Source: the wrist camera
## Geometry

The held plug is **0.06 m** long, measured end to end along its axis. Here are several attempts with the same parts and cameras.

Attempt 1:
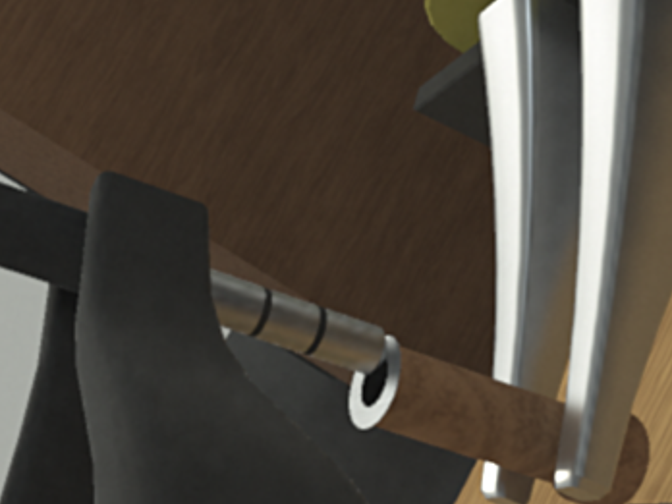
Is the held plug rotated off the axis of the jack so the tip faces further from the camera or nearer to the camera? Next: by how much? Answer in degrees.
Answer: 0°
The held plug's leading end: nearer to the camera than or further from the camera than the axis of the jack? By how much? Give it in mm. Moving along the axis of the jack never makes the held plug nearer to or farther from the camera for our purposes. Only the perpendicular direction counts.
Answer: nearer, 0.4 mm
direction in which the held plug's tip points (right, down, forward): [0.93, 0.31, 0.18]

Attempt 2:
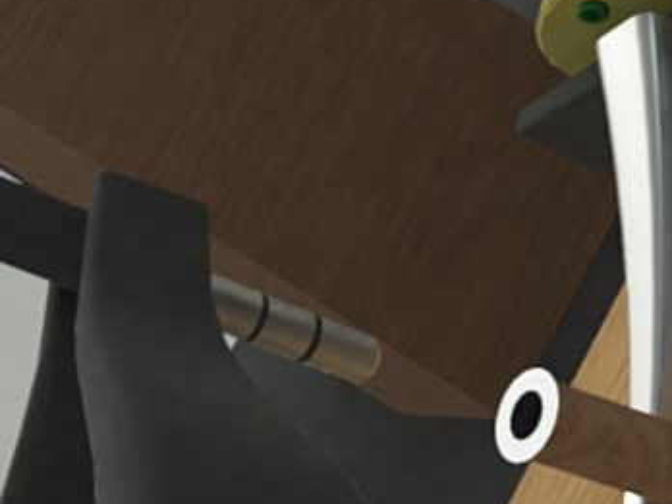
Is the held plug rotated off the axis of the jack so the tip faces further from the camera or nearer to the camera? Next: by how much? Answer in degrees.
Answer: further, 2°
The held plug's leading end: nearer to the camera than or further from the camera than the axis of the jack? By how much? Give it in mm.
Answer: further, 4.2 mm
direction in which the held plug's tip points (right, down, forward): [0.91, 0.35, 0.21]

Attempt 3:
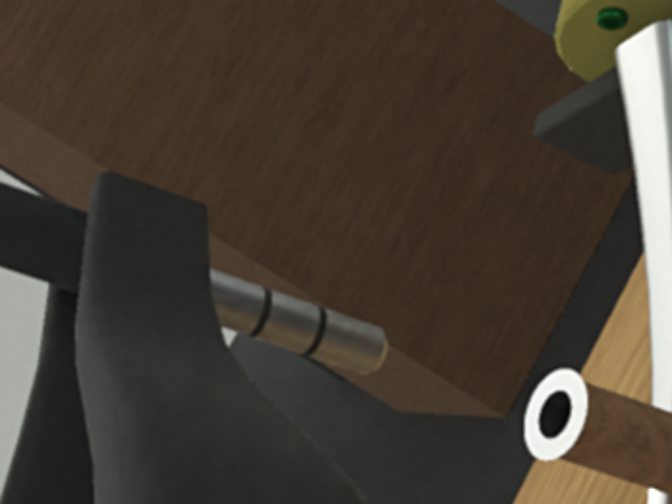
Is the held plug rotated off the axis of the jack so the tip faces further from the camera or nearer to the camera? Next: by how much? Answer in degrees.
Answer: 0°
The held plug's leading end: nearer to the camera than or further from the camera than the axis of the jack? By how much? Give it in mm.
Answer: further, 0.2 mm
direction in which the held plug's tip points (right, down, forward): [0.93, 0.32, 0.18]

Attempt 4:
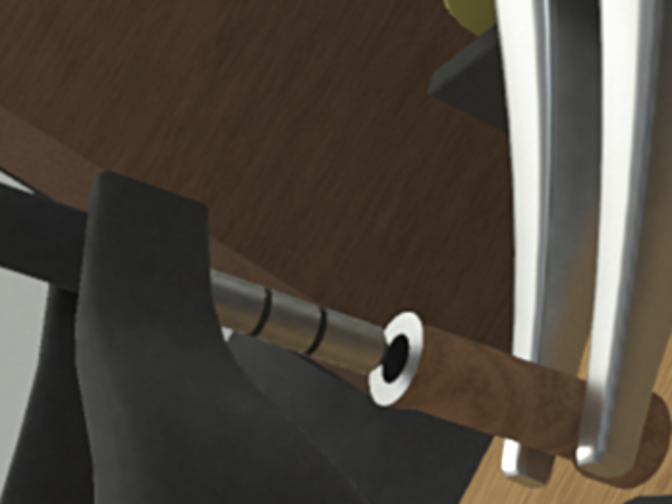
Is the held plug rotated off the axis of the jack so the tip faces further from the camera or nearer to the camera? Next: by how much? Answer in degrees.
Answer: 0°
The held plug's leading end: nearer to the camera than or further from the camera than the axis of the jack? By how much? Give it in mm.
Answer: 0.0 mm
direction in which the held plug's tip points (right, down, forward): [0.93, 0.31, 0.18]

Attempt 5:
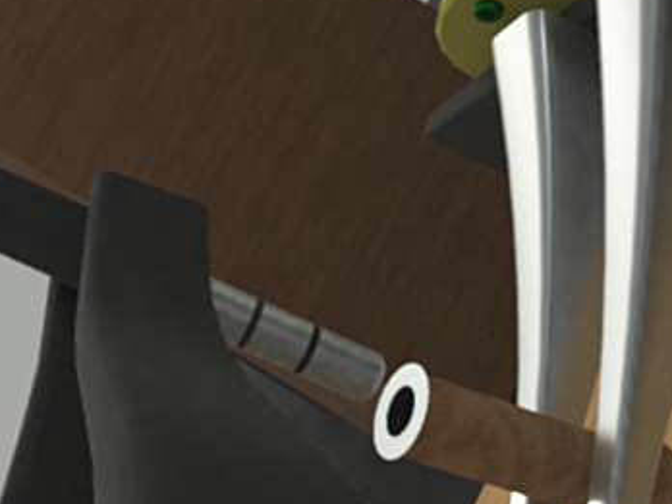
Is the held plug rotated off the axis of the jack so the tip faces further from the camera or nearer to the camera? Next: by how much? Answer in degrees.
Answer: nearer, 10°
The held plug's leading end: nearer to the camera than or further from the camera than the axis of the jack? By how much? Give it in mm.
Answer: nearer, 2.6 mm
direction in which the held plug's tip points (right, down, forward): [0.91, 0.41, 0.00]

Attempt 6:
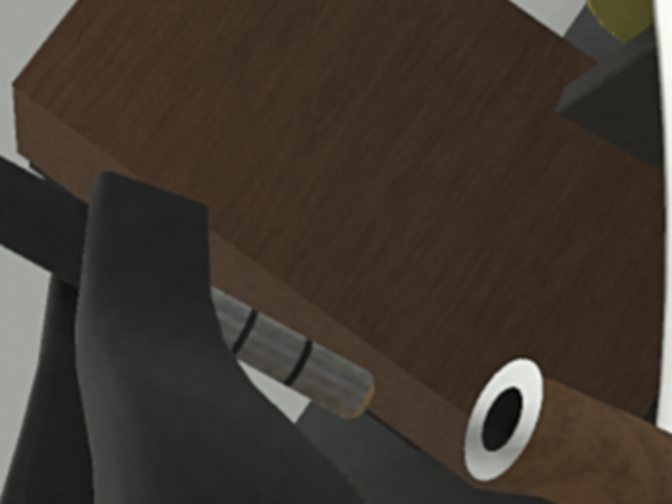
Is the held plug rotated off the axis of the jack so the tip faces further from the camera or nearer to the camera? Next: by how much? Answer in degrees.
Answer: nearer, 6°
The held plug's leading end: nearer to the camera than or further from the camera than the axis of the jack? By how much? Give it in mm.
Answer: further, 28.5 mm
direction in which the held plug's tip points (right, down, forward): [0.88, 0.48, -0.01]

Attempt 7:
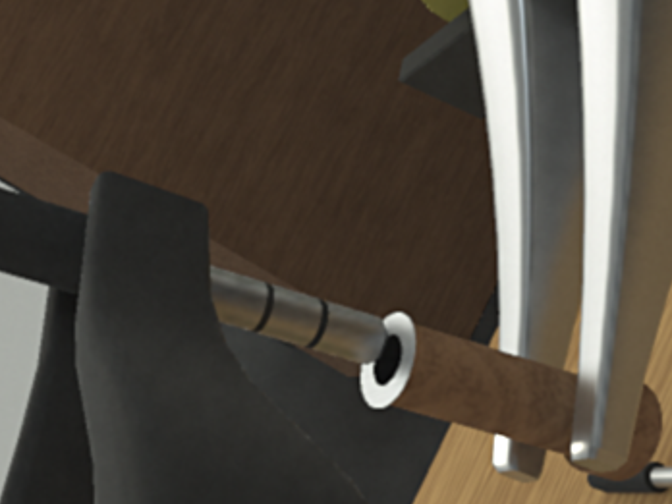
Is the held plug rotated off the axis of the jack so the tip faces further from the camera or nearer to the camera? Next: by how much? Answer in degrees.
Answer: 0°
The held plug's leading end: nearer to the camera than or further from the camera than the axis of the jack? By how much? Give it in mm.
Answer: further, 2.9 mm
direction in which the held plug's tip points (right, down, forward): [0.93, 0.28, 0.22]

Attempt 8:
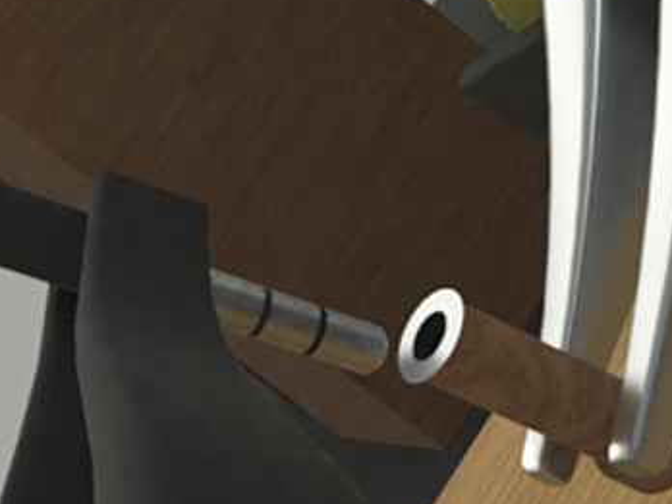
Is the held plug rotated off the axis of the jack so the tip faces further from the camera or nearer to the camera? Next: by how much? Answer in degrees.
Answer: nearer, 1°
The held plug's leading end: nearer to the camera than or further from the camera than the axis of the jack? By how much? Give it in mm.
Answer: further, 6.0 mm
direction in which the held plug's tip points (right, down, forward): [0.93, 0.31, 0.18]
